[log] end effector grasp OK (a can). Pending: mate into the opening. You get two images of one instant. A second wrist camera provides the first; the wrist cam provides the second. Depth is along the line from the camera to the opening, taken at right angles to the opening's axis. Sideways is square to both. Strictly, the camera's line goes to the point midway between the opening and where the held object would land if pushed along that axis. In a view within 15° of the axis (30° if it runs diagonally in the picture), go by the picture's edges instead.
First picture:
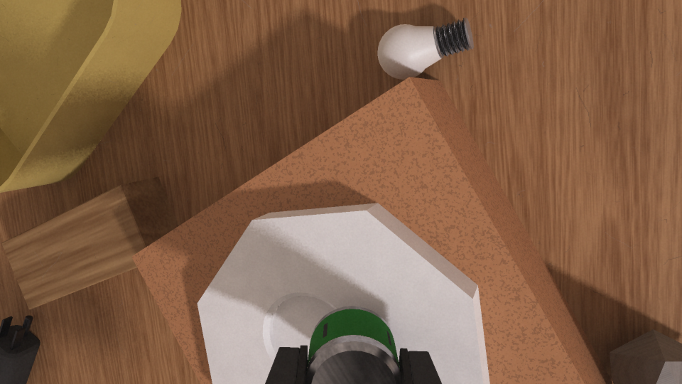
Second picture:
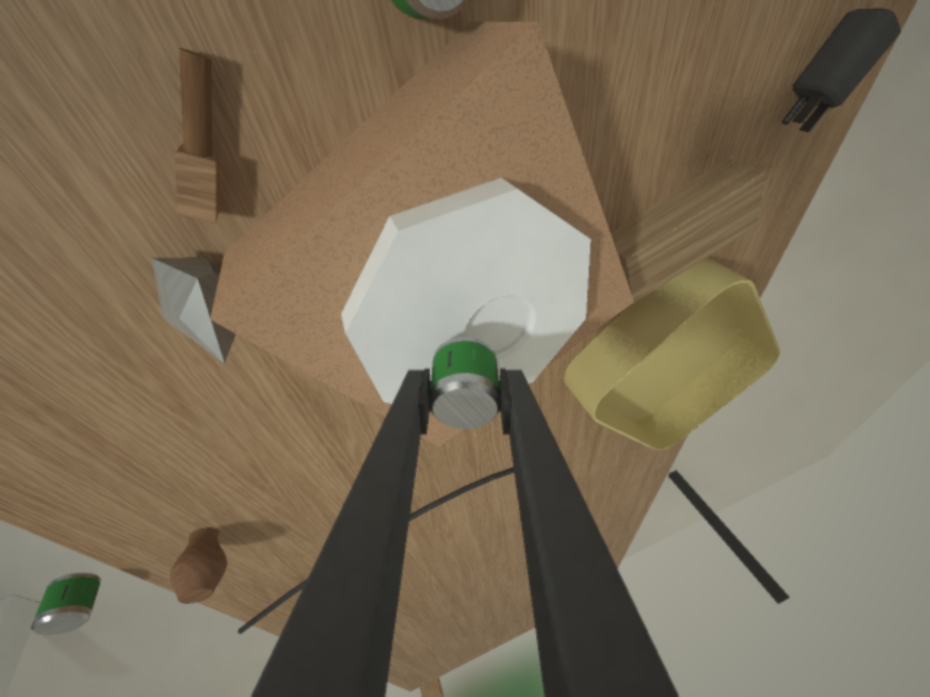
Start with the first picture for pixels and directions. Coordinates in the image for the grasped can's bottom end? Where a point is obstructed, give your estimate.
[352, 343]

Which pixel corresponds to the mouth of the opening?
[306, 340]

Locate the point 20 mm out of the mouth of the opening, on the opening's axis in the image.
[283, 364]

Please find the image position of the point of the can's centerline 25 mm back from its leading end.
[353, 380]

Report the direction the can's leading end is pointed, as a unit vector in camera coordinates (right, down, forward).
[0.00, -0.19, 0.98]

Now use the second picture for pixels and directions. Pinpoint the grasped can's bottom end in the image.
[465, 358]

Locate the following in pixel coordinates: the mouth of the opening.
[500, 330]

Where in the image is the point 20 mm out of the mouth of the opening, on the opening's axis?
[518, 356]

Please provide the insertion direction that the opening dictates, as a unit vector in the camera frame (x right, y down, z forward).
[-0.36, -0.62, 0.70]

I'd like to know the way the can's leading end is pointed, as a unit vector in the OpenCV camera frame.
[0.00, -0.66, 0.75]

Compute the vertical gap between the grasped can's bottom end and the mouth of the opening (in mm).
6.6 mm

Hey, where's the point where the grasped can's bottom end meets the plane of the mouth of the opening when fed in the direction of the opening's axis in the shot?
[460, 350]

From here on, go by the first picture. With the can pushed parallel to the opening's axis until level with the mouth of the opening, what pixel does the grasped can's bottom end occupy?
[358, 335]

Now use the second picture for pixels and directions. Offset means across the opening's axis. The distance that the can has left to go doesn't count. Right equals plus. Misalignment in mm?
-21.5 mm

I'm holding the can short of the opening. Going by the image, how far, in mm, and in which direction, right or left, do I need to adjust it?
21.5 mm, right

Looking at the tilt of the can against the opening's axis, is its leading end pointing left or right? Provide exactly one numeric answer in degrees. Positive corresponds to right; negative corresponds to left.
19

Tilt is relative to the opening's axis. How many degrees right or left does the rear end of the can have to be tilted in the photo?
19° right.

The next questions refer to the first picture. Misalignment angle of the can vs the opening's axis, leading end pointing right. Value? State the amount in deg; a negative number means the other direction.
-17

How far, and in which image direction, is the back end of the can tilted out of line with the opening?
17° to the right
